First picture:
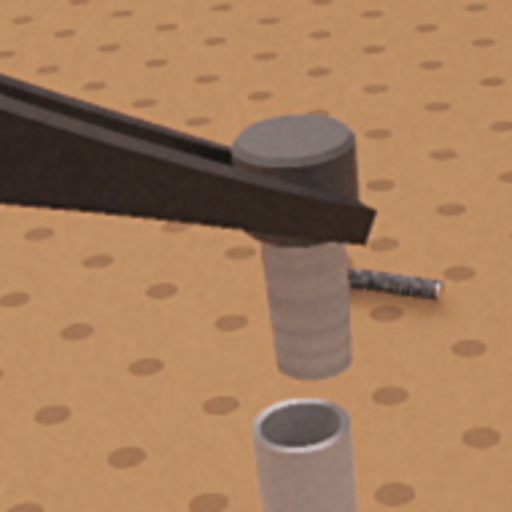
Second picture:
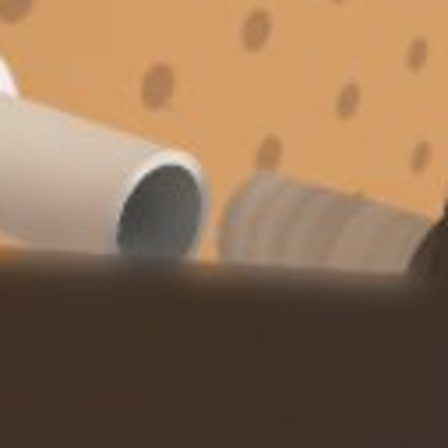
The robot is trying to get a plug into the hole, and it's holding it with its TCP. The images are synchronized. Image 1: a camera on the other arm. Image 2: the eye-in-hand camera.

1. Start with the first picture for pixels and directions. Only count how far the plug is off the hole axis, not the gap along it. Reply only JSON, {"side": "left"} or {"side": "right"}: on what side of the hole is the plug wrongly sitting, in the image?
{"side": "right"}

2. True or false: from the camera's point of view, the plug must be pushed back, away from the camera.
False

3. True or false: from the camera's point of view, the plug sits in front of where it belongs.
False

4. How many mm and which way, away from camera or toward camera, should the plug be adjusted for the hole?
3 mm toward the camera.
